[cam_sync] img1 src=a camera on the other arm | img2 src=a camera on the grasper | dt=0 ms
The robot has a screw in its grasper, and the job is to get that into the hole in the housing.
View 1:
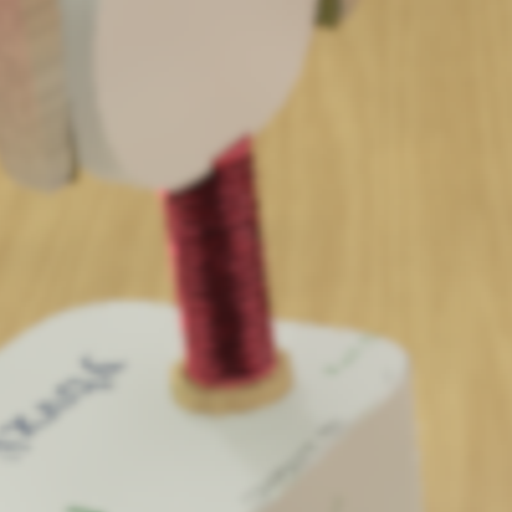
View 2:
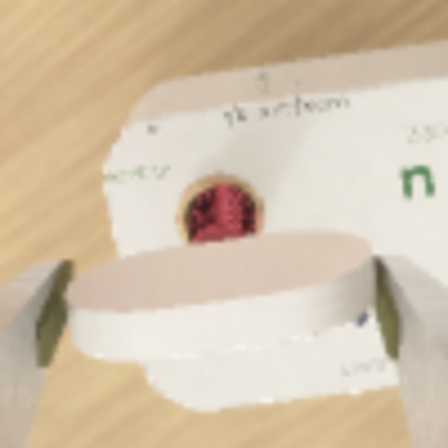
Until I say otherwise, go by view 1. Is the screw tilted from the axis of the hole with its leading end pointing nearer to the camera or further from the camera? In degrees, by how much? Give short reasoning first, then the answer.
Leading end at [232, 366]
30 mm back along its center line: [197, 96]
If it were straight, that would be at [193, 87]
The difference has a component of 8.8 px nearer to the camera
At about 3.15 px/mm, that's 8.8 / 3.15 = 2.8 mm
Its back end leans asin(2.8 / 30) = 5° that way, so its leading end points further from the camera
Answer: Further, 5°
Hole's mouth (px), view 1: [229, 366]
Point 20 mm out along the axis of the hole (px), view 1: [204, 186]
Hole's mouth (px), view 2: [219, 221]
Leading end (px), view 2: [224, 215]
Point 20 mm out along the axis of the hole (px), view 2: [208, 268]
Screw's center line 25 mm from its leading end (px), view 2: [222, 262]
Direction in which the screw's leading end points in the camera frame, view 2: [-0.08, -0.22, 0.97]
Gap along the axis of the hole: 0.6 mm
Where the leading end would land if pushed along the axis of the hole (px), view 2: [225, 213]
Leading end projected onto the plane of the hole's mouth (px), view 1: [233, 371]
